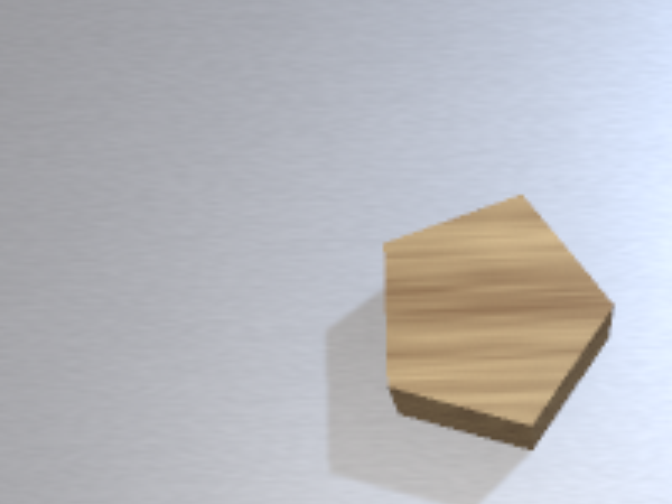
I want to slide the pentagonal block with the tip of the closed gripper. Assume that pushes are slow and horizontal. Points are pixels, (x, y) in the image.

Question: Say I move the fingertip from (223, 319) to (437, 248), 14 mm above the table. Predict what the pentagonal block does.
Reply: It slides, and turns clockwise by about 30° (seen from above).
